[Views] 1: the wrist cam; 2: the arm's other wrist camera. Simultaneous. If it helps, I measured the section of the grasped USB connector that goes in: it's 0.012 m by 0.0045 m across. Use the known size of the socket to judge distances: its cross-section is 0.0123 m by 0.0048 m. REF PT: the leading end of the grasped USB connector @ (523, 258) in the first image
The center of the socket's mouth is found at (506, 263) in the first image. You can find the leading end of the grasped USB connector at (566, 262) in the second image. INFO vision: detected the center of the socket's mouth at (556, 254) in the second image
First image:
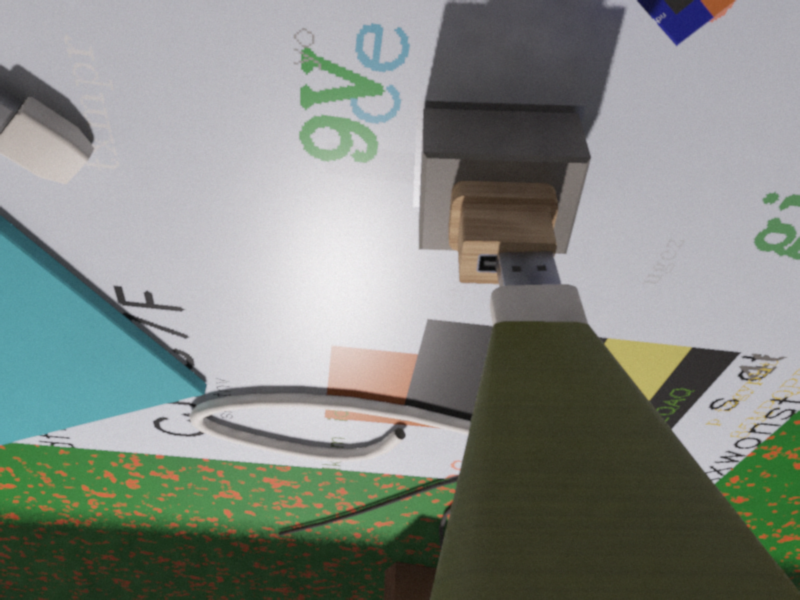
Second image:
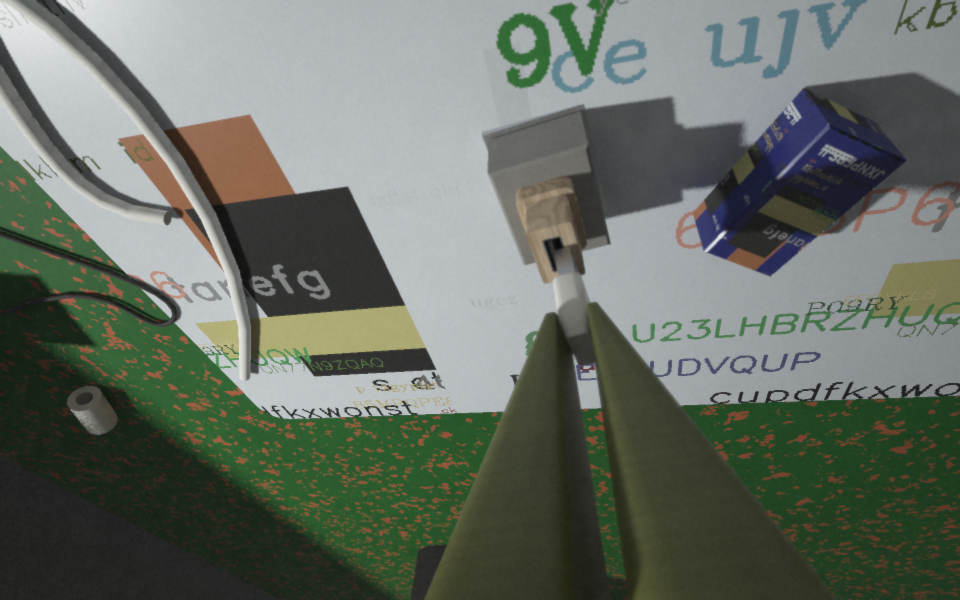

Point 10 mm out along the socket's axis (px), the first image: (510, 296)
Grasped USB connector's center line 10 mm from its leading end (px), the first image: (531, 290)
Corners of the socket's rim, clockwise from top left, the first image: (480, 255), (536, 256), (532, 272), (477, 271)
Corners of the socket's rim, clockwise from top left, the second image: (542, 240), (559, 236), (569, 267), (553, 271)
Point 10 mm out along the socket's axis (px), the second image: (559, 279)
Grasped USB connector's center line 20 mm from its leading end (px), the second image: (577, 317)
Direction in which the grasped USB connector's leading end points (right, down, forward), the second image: [-0.02, -0.75, 0.66]
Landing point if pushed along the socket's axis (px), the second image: (566, 261)
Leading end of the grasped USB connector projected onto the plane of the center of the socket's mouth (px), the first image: (523, 257)
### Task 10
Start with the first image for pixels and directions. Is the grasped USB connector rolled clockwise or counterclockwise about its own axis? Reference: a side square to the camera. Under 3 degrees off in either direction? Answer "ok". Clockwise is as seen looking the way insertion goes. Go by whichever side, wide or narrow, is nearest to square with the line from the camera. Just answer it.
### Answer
Clockwise
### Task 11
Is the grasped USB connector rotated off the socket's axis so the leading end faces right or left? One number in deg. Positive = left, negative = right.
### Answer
3
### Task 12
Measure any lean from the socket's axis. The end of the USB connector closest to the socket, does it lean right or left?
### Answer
It leans left.
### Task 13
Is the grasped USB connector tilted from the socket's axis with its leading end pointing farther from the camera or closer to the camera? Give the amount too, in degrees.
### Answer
1 degree farther
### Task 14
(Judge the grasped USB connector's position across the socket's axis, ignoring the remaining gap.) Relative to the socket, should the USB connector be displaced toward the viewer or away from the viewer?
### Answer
Away from the viewer
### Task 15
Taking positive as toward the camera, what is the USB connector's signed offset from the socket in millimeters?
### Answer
+1.3 mm
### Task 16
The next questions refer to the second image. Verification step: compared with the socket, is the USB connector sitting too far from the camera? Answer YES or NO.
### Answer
YES
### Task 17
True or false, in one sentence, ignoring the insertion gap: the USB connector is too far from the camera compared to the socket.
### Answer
True, it is too far from the camera.
